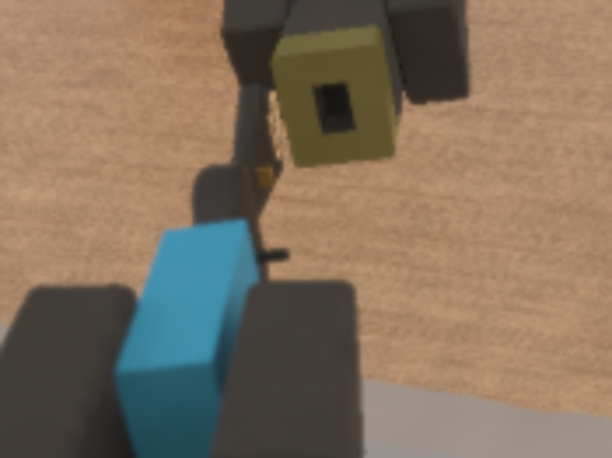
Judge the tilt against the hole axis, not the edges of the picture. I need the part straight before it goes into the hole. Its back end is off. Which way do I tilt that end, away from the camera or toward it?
Away from the camera.
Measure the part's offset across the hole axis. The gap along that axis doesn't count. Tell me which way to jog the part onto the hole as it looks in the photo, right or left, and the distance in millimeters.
Right, 8 millimeters
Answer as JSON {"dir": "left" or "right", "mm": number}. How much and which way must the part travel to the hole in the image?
{"dir": "right", "mm": 8}
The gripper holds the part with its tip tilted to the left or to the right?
The tip is tilted to the left.
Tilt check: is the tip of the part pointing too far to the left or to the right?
left
